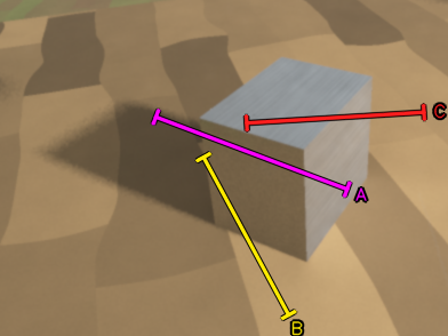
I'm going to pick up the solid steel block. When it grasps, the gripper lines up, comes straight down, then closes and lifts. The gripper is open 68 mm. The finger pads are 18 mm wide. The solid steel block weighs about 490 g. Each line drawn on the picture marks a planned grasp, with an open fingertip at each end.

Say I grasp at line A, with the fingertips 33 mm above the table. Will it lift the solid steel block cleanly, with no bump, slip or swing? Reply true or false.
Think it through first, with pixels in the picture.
Open fingertips: [155, 116] and [347, 189]
Way in: clear.
The fingers overlap it by 7 mm from their tips.
Width at the pads: 33 mm
Once gripped, the pads press on it head-on.
Weight: about 490 g
Center of mass: [293, 151], 19 mm horizontally from the middle of where it's gripped
The pads can hold that.
Answer: true
